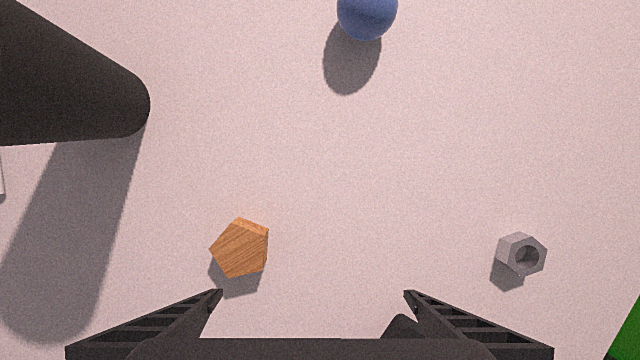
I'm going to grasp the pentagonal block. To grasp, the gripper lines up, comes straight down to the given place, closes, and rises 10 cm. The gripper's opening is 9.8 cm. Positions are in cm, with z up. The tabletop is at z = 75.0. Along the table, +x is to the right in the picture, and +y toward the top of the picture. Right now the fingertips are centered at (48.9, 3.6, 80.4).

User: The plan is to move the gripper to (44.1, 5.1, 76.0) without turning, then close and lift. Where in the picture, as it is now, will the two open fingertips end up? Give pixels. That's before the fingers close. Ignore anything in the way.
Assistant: (170, 241) and (315, 243)

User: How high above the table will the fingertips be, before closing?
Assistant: 1.0 cm

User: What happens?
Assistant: It's held firmly, and lifts cleanly.
